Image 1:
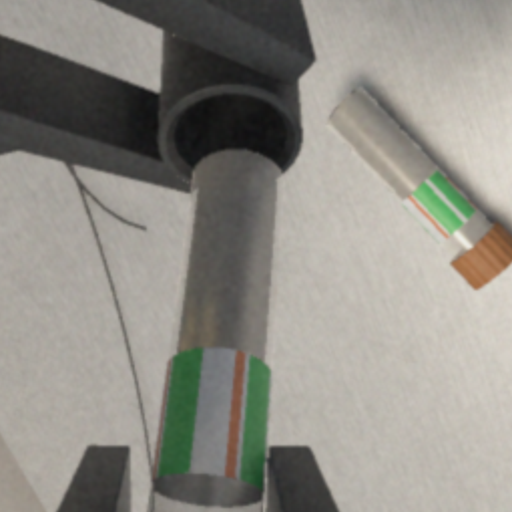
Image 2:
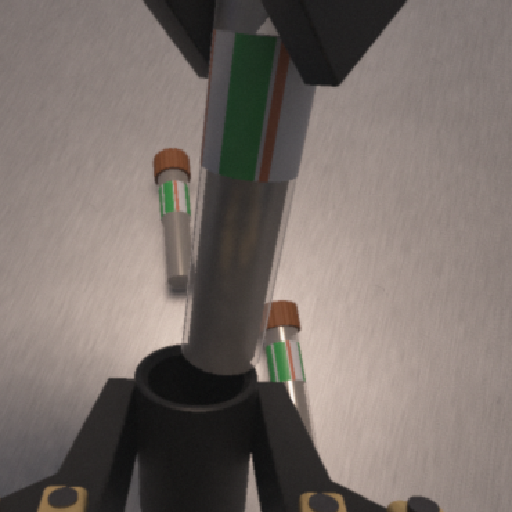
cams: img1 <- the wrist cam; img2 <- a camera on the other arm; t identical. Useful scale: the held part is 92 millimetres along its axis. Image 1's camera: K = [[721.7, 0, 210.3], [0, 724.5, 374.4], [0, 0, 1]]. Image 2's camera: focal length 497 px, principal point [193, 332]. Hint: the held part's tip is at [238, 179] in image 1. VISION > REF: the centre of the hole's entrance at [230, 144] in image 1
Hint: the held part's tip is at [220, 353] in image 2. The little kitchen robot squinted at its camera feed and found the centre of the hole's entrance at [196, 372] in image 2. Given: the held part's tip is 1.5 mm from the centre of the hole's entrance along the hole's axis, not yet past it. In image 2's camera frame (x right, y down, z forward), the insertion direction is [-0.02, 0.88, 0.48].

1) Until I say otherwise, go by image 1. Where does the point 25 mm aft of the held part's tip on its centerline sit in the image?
[228, 279]
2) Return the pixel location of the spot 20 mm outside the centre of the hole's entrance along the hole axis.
[231, 223]
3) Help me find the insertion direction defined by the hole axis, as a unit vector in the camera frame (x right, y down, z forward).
[0.00, -0.89, 0.45]
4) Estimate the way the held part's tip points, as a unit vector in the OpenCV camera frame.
[0.10, -0.90, 0.43]
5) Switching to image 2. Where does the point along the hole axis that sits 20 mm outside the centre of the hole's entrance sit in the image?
[198, 295]
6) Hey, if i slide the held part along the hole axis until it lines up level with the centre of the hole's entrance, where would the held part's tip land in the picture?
[220, 359]
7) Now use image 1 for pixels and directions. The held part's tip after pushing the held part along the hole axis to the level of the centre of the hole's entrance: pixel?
[238, 173]
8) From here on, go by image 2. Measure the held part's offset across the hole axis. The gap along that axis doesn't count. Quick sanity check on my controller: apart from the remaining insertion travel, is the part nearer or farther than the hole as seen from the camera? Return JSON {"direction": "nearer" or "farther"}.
{"direction": "farther"}
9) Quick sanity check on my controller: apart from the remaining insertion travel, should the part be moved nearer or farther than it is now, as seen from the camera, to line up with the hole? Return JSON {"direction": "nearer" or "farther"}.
{"direction": "nearer"}
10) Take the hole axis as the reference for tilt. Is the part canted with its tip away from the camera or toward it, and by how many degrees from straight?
Tip away from the camera, 4°
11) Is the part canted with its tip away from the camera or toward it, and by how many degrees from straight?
Tip away from the camera, 4°
